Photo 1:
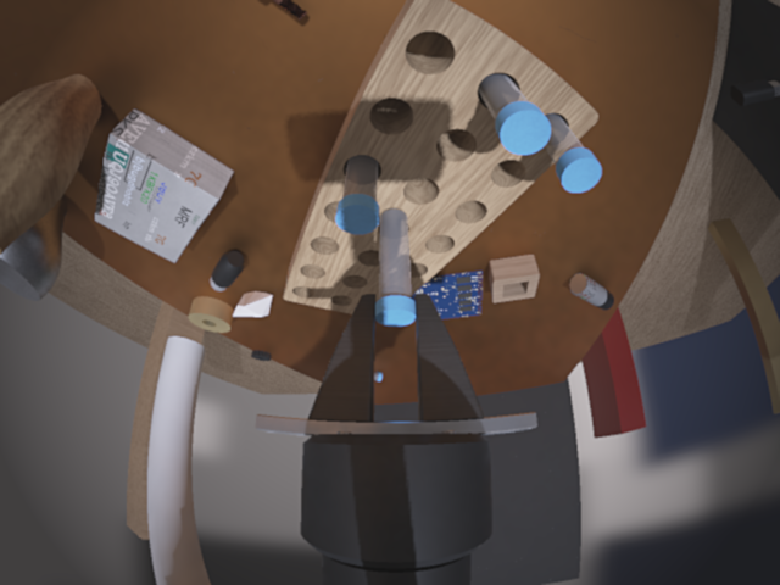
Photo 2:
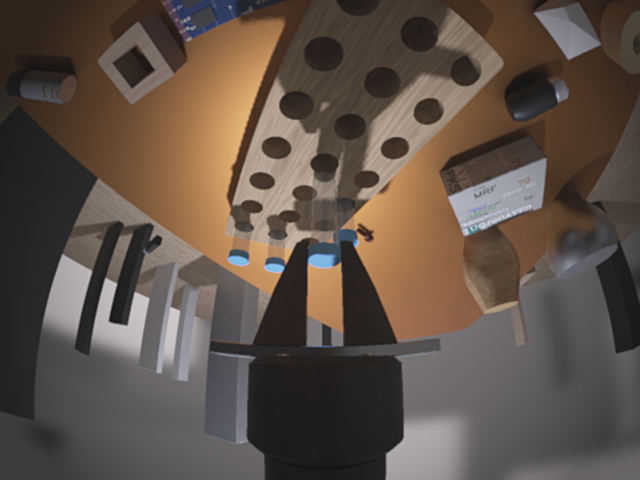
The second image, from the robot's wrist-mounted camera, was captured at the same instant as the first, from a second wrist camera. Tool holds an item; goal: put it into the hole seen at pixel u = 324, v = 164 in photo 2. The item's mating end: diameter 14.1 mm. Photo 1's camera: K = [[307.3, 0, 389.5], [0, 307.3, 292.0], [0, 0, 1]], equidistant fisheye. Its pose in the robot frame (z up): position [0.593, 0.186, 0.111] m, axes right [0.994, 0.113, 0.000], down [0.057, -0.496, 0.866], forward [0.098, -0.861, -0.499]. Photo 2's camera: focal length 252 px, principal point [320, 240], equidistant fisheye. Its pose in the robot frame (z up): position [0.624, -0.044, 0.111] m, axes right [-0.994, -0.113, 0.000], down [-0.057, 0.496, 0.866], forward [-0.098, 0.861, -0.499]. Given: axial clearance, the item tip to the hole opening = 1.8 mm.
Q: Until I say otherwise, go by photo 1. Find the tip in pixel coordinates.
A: [393, 217]
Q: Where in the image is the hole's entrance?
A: [393, 229]
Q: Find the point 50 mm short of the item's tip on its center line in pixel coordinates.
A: [395, 302]
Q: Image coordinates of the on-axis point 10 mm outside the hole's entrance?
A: [393, 243]
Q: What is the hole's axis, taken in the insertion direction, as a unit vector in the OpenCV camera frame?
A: [0.00, -0.87, 0.50]
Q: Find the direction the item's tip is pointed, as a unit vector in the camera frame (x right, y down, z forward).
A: [-0.01, -0.87, 0.49]
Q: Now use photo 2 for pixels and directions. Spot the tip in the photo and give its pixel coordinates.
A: [324, 178]
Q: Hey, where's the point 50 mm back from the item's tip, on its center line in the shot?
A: [324, 248]
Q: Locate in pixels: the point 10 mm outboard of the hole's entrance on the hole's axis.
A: [324, 175]
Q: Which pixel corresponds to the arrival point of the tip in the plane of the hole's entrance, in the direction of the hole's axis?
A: [324, 176]
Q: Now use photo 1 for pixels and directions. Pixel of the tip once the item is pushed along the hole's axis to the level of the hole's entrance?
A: [393, 214]
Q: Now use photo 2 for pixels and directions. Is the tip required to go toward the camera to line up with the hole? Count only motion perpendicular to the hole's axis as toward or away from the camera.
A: Yes
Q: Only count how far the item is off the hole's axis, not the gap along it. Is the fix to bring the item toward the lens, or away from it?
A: Toward the lens, 11 mm.
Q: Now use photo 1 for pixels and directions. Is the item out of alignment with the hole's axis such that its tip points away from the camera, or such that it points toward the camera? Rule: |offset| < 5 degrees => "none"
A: none
